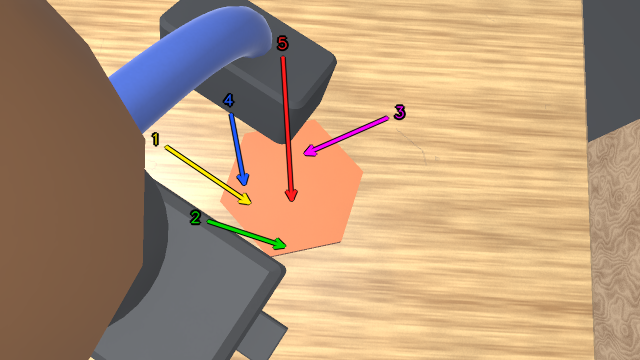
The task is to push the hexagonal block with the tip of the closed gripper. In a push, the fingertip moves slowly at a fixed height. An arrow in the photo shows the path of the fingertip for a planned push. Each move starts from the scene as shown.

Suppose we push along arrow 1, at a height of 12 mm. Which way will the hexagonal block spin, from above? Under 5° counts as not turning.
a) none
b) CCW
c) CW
b

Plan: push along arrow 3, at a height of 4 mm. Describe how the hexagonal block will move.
It slides, and turns counterclockwise by about 20° (seen from above).

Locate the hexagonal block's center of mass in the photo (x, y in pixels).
(292, 188)
